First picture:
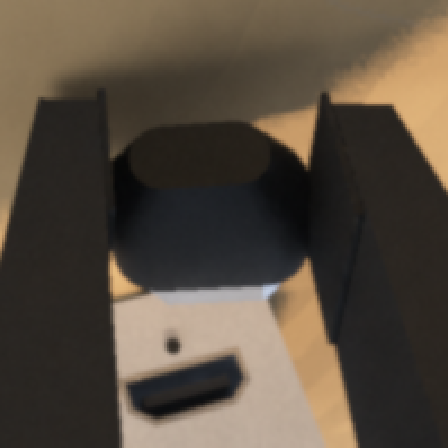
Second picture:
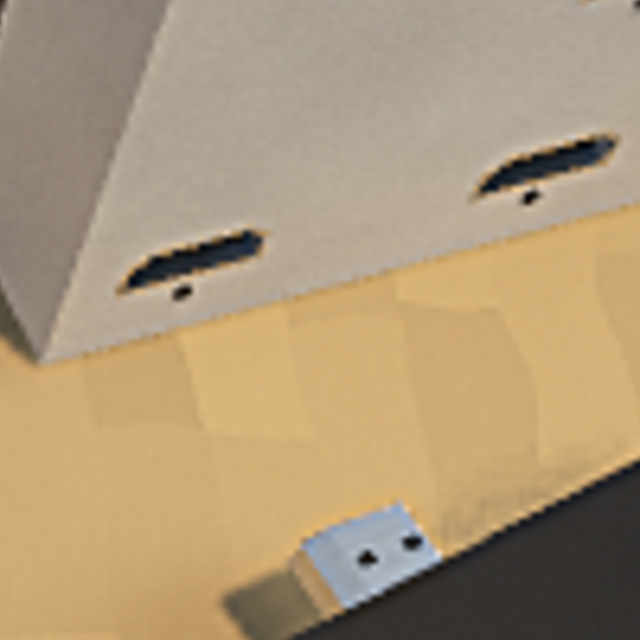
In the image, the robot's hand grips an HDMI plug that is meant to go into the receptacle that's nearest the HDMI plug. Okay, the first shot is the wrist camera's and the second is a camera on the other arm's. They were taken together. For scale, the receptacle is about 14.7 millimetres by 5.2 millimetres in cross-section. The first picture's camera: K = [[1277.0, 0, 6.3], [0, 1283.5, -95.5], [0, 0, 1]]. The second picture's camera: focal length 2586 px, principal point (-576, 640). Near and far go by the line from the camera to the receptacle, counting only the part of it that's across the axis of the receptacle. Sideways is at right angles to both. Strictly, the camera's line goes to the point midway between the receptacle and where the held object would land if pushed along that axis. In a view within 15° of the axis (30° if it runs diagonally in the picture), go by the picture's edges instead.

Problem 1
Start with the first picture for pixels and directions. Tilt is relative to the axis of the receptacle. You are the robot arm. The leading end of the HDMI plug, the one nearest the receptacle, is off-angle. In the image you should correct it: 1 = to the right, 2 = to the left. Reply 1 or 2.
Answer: 2

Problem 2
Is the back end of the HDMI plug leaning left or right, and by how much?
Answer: Left, 10°

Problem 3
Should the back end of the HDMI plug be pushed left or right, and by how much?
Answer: Right, 10°

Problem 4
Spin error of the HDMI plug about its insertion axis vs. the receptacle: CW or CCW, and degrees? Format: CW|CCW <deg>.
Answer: CW 16

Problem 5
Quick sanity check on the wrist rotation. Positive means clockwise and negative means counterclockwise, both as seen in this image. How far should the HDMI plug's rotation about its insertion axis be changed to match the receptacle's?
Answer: -16°

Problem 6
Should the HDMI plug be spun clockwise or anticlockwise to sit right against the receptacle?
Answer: anticlockwise

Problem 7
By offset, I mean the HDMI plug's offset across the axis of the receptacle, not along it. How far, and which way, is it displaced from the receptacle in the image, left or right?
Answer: 0.8 mm left
